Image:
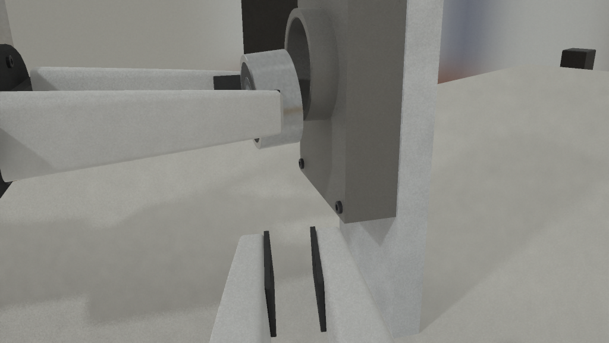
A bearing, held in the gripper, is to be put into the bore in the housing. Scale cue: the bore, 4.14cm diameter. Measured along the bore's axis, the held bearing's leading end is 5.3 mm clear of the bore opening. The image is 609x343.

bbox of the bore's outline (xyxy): [286, 17, 310, 112]
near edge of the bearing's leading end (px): (301, 97)
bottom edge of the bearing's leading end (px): (296, 142)
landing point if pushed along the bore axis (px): (301, 95)

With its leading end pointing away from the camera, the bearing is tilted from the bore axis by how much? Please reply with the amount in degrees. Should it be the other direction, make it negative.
0
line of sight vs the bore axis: 76°

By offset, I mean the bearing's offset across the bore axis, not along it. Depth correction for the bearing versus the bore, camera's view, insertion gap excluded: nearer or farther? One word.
farther
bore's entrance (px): (297, 66)
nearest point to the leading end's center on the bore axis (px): (285, 66)

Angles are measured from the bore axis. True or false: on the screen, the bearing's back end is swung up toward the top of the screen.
False
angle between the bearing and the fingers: 5°
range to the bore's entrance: 23.3 cm
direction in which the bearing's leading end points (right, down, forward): [0.95, -0.19, 0.24]
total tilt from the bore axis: 5°
